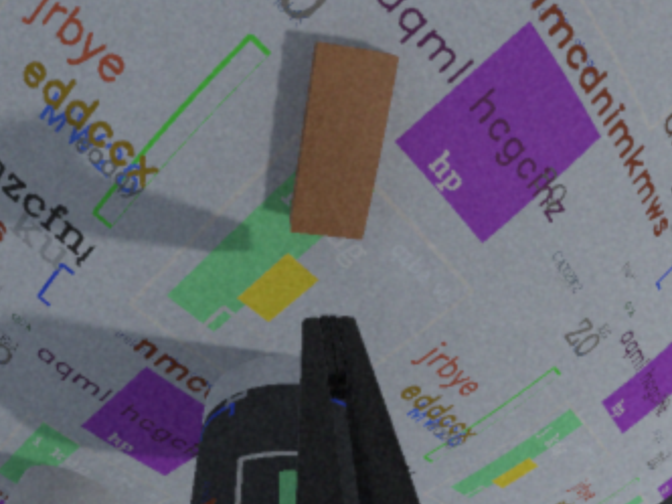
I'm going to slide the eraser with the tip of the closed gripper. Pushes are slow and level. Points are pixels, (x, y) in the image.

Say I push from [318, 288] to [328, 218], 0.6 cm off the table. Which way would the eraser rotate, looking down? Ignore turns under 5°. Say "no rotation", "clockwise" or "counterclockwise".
no rotation
